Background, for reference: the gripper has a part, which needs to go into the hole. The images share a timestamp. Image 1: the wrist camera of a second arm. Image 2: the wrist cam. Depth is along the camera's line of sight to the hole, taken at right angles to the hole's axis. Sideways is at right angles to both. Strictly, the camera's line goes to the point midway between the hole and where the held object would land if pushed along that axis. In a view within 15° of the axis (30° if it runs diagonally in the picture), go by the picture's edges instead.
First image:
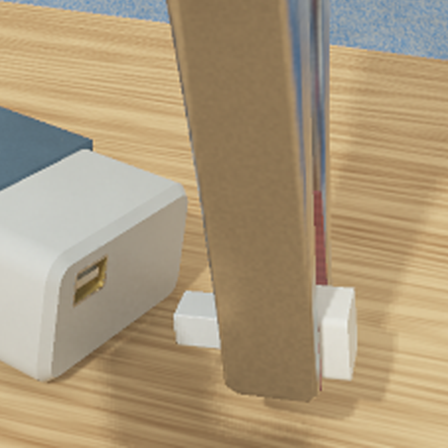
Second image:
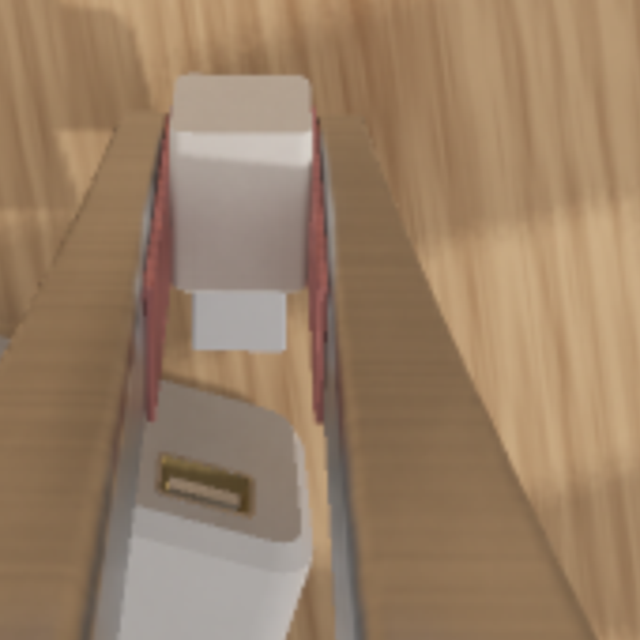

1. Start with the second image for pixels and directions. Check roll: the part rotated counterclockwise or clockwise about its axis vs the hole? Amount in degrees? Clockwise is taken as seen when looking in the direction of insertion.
0°
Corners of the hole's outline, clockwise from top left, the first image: [77, 275], [106, 256], [103, 284], [73, 304]
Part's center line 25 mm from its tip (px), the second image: [241, 140]
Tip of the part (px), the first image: [180, 317]

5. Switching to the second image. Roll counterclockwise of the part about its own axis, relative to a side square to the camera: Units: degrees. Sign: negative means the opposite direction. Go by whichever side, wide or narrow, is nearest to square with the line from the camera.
-1

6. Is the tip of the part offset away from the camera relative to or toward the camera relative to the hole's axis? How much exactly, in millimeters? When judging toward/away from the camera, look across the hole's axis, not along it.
Away, 0.1 mm
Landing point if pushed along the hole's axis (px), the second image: [191, 478]
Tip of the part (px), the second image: [239, 332]

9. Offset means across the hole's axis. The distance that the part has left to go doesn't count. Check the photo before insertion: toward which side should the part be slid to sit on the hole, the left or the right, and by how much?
The right, 1.8 mm

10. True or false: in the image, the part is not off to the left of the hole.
False
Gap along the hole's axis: 18.4 mm
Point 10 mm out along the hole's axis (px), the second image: [232, 405]
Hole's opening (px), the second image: [206, 484]
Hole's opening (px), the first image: [90, 280]

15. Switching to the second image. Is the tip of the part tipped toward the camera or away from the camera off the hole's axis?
Away

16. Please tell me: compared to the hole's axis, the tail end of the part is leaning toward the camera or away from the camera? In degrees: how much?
Toward, 15°
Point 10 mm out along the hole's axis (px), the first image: [136, 300]
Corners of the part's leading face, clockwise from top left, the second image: [195, 313], [284, 314], [285, 353], [192, 351]

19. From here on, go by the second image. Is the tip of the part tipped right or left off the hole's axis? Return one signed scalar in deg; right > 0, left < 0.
14

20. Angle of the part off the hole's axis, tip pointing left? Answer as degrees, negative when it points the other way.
-14
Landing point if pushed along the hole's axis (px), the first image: [95, 278]
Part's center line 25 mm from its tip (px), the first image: [324, 330]
